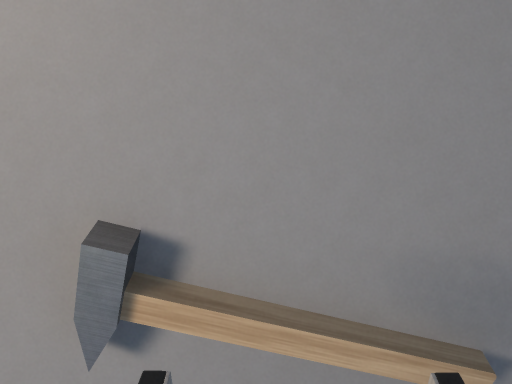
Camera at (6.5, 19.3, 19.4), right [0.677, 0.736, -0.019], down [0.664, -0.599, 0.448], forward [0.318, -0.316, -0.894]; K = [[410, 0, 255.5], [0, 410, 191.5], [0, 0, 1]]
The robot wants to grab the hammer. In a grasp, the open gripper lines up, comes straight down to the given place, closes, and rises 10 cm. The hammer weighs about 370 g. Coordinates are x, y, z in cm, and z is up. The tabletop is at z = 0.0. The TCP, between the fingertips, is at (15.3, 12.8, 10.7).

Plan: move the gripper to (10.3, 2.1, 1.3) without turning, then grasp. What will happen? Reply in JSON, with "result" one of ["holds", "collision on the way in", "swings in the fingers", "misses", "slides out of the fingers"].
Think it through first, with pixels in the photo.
Open fingertips: (10, 277) and (149, 277)
Their height above the table: 1.3 cm
Way in: clear.
The fingers overlap it by 1.1 cm from their tips.
Width at the pads: 2.5 cm
Once gripped, the pads press on it about 10° from head-on.
Weight: about 370 g
Center of mass: (136, 296), 2.1 cm horizontally from the middle of where it's gripped
The pads can hold that.
Answer: {"result": "holds"}
